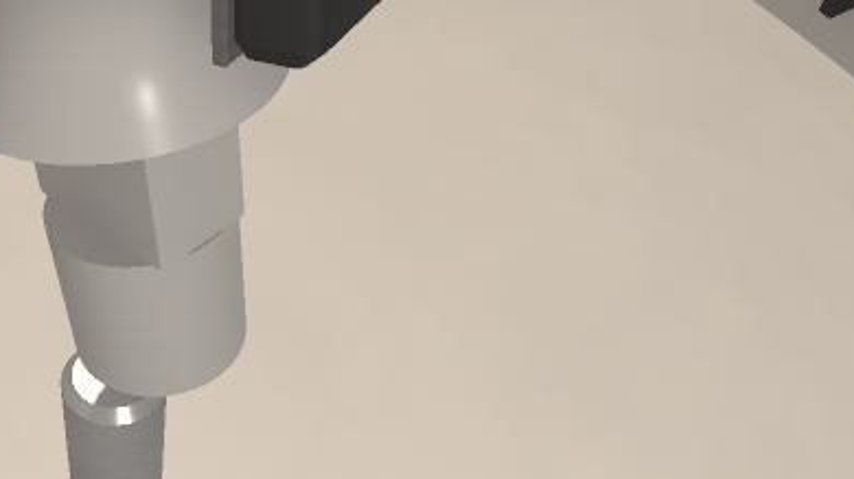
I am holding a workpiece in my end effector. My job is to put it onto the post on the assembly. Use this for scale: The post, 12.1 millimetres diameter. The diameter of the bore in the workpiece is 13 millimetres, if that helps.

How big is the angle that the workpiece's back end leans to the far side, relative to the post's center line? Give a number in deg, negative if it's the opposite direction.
4
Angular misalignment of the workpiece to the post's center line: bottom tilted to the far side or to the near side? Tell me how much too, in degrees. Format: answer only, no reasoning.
Near side, 4 degrees
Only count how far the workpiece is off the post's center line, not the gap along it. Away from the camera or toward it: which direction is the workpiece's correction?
Away from the camera.
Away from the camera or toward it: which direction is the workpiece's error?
Toward the camera.
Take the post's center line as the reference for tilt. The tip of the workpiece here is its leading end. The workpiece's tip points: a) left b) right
b
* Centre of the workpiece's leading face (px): (160, 332)
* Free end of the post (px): (113, 373)
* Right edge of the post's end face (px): (155, 374)
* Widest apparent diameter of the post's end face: 83 px
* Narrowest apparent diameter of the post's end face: 66 px
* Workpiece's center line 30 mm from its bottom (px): (119, 84)
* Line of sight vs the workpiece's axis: 43 degrees
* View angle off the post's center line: 37 degrees
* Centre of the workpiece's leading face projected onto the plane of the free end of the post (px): (158, 391)
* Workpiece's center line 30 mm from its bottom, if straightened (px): (168, 95)
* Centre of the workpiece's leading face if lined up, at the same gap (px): (112, 313)
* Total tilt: 8 degrees
